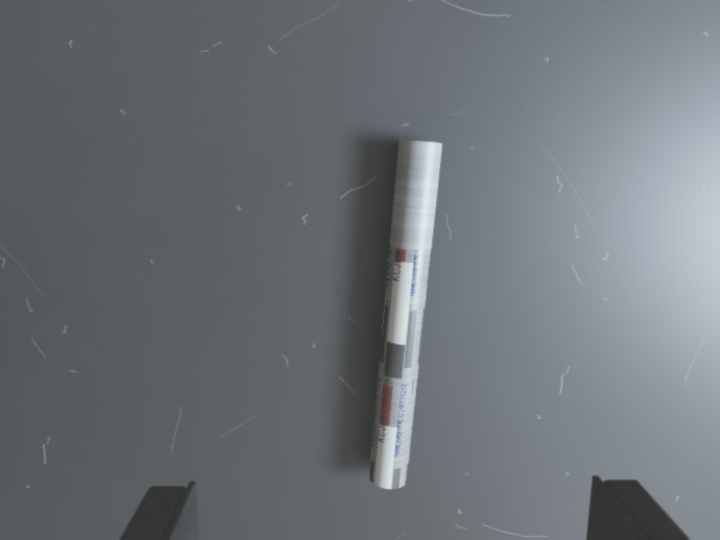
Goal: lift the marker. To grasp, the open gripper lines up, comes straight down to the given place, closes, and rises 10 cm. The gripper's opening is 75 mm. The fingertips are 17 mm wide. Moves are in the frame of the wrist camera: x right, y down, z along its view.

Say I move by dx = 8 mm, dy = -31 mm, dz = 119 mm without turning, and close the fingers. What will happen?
It's held firmly, and lifts cleanly.

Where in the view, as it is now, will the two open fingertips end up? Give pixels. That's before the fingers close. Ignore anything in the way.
(304, 311) and (490, 310)
